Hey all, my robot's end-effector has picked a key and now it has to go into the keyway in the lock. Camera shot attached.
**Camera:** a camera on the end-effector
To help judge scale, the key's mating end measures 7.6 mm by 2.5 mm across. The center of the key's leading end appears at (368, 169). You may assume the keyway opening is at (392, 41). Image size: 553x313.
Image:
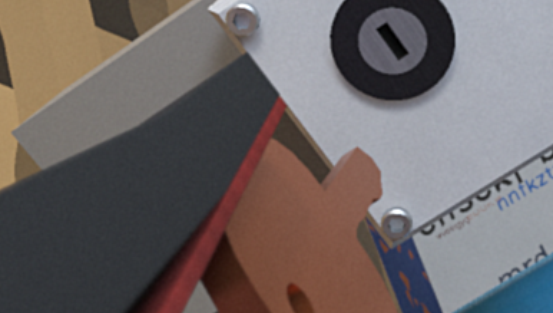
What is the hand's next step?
Tilt the key's rear end 5 deg to the right and 9 deg away from the viewer, pivoting on its leading end. Move the key 0.7 mm to the left. Then push it straight in.
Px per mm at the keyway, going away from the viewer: 4.8
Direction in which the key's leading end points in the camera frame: [0.07, -0.07, 1.00]
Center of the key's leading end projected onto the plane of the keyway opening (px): (395, 43)
